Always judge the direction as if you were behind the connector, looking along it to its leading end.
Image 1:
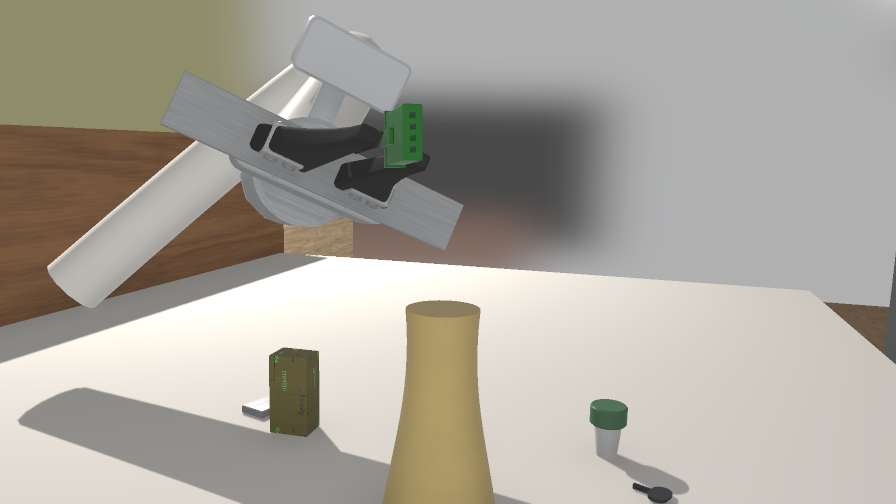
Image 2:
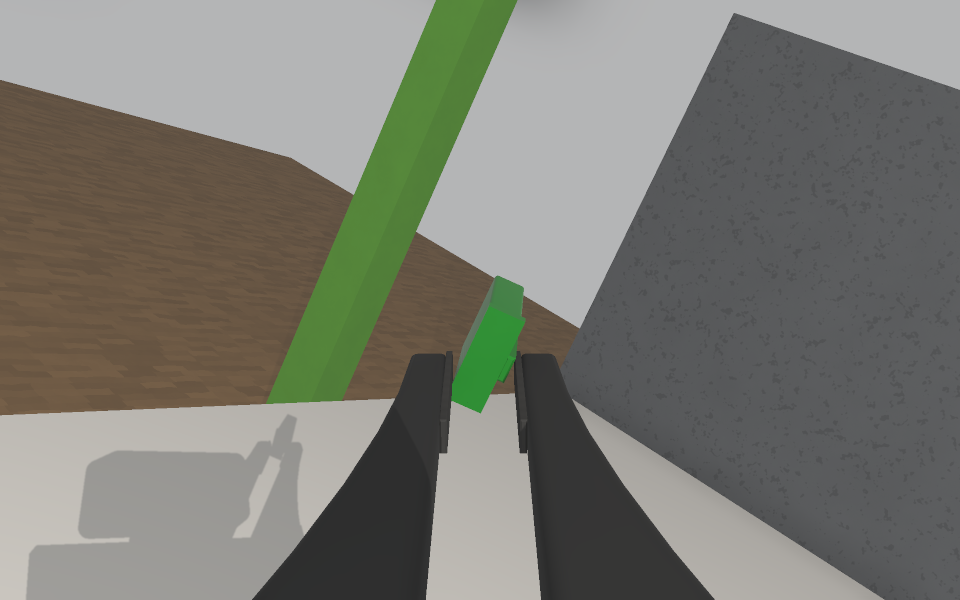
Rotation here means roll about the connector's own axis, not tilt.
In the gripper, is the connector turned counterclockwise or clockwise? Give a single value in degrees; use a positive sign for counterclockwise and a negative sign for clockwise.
-24
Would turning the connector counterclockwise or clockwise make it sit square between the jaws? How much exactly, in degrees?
counterclockwise, 24°
